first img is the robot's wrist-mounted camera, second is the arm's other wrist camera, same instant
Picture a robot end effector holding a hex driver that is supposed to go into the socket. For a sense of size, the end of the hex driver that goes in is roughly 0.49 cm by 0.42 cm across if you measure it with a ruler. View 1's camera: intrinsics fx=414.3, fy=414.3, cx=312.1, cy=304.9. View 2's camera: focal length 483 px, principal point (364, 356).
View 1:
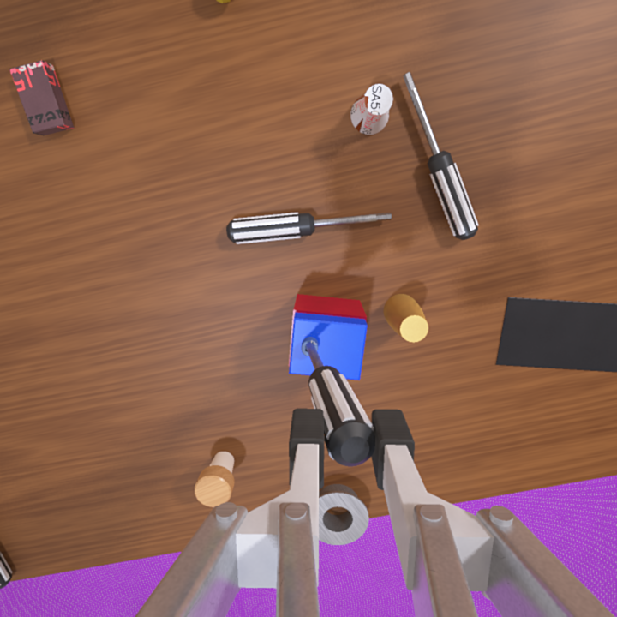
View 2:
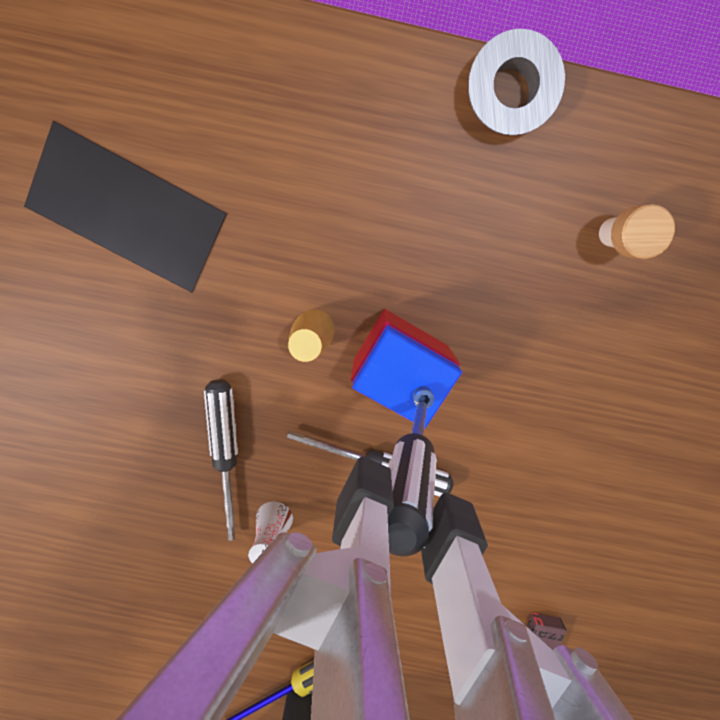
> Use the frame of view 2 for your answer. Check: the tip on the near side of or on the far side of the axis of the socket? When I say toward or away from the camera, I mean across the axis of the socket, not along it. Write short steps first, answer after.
View 2: tip at (422, 405), socket at (424, 399)
View 1: tip at (309, 345), socket at (309, 348)
Let g be the gap along the axis, d the offset away from view 2's camera, and s the offset to the right in view 2
s ≈ -1.8 mm
In view 2 it looks 2.4 mm out along the axis: 0.34 g + 0.94 d + 0.01 s = 2.4
In view 1 it looks -1.6 mm out along the axis: 0.34 g - 0.66 d + 0.67 s = -1.6
Solving: g = 2.3 mm, d = 1.8 mm
Answer: Far side

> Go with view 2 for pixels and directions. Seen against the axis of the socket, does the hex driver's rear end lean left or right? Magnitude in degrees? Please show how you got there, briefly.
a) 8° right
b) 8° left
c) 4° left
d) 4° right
Tip at (422, 405)
50 mm back along its center line: (414, 448)
If it were straight, that would be at (435, 451)
The difference has a component of 18.9 px left
At about 2.67 px/mm, that's 18.9 / 2.67 = 7.1 mm
Its rear end leans asin(7.1 / 50) = 8° that way, so its tip points right
Answer: b

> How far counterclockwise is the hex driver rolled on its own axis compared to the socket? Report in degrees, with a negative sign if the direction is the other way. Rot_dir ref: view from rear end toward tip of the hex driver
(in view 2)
5

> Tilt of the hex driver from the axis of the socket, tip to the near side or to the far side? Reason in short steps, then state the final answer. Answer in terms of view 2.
Tip at (422, 405)
50 mm back along its center line: (414, 448)
If it were straight, that would be at (435, 451)
The difference has a component of 7.9 px to the near side
At about 2.46 px/mm, that's 7.9 / 2.46 = 3.2 mm
Its rear end leans asin(3.2 / 50) = 4° that way, so its tip points to the far side
Answer: Far side

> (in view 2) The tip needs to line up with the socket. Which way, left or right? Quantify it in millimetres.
Right, 1.8 mm

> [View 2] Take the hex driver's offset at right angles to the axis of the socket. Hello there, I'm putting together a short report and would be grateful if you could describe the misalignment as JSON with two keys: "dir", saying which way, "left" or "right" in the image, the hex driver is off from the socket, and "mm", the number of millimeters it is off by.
{"dir": "left", "mm": 1.8}

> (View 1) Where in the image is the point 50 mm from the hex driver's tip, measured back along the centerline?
(324, 379)

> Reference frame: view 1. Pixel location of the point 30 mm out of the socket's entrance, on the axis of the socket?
(308, 369)

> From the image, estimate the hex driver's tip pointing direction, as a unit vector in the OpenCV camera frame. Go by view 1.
[-0.13, -0.20, 0.97]

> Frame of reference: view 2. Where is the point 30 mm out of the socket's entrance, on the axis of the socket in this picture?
(431, 423)

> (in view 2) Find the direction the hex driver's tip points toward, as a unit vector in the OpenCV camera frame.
[0.17, -0.22, 0.96]

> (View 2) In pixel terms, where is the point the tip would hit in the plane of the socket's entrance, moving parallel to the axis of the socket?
(421, 404)

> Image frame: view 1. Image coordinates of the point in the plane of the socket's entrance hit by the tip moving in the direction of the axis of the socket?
(309, 344)
